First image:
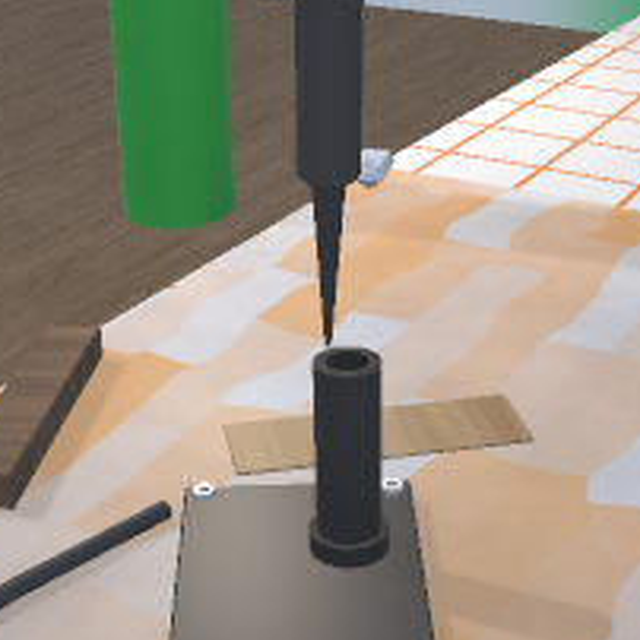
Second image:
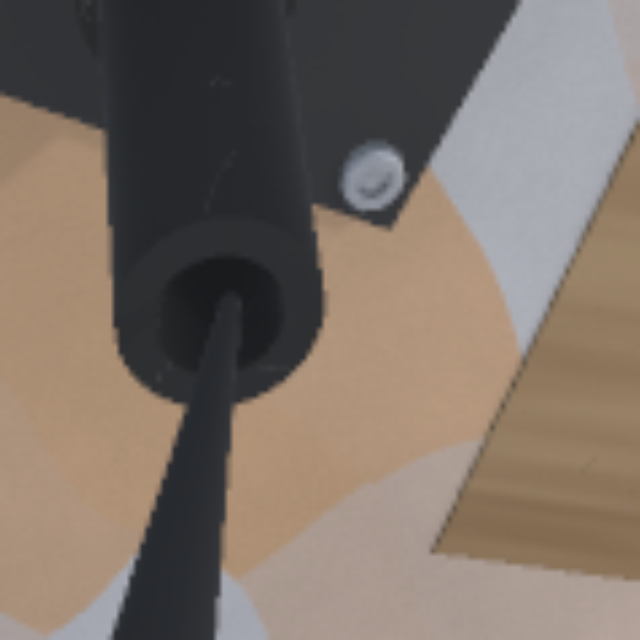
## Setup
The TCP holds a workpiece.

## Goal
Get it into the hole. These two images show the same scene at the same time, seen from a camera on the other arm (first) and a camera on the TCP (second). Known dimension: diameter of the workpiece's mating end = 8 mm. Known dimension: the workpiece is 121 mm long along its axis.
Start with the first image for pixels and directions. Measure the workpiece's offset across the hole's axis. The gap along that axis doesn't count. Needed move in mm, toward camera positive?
-2 mm
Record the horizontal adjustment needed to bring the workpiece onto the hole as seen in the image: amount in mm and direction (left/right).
5 mm right
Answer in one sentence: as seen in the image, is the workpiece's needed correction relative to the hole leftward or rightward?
Its needed correction is rightward.
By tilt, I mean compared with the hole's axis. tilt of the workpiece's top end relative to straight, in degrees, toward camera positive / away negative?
+11°
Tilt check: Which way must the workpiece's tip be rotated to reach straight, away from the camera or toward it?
The tip must be rotated 11° toward the camera.
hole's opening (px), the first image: x=347, y=361
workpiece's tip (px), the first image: x=328, y=345
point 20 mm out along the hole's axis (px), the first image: x=346, y=285
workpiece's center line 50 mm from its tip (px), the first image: x=328, y=162
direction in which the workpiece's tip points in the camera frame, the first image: [0.01, 0.79, 0.61]
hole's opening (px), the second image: x=218, y=317
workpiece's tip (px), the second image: x=230, y=303
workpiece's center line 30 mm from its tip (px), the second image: x=180, y=558
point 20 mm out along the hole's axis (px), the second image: x=235, y=488
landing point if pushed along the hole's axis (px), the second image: x=226, y=260
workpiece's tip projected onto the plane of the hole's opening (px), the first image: x=328, y=364
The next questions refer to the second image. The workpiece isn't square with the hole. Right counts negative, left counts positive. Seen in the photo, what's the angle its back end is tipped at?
10°
